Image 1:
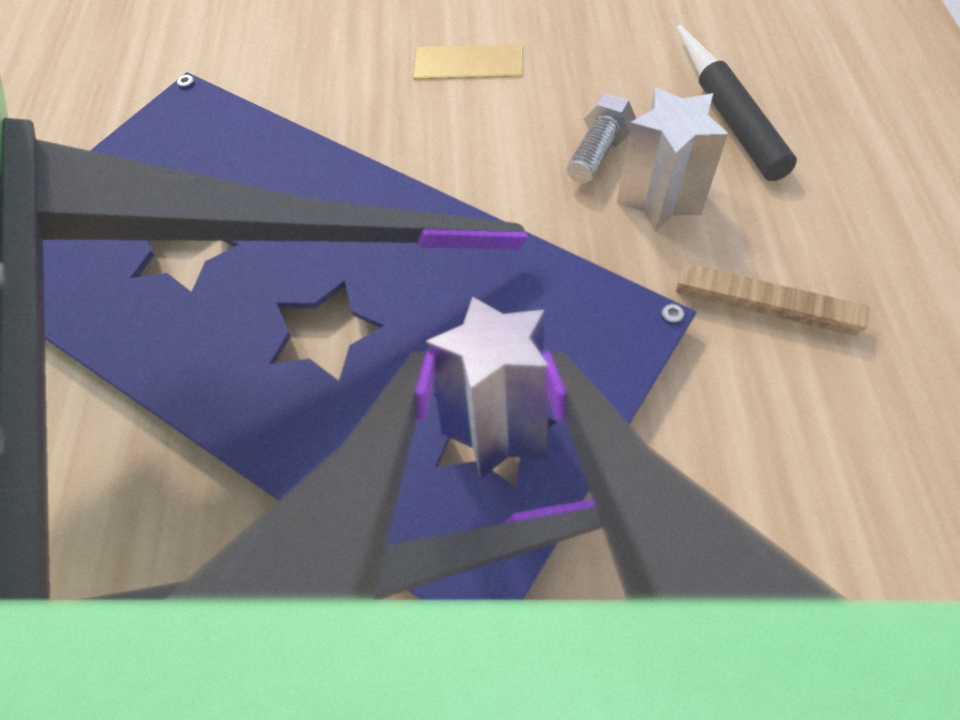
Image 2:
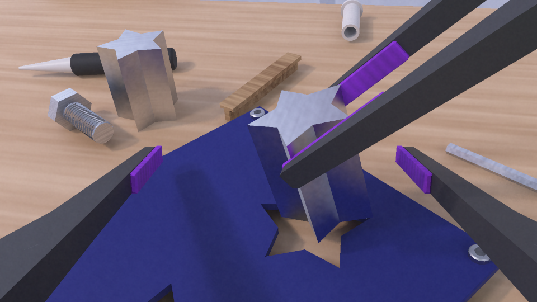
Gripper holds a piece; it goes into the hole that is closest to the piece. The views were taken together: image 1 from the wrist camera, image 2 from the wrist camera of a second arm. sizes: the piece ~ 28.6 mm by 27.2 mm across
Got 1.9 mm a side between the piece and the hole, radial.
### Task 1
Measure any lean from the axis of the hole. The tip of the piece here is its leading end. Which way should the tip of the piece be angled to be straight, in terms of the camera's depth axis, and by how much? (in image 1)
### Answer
Away from the camera, 12.7°
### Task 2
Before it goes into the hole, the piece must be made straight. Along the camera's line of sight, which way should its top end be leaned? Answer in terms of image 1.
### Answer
Toward the camera
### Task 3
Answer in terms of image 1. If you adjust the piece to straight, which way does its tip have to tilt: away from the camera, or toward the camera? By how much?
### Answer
Away from the camera, 12.7 degrees
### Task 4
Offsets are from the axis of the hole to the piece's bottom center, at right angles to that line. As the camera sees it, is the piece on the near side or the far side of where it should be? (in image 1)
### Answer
the near side
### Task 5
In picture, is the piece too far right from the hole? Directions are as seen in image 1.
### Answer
Yes
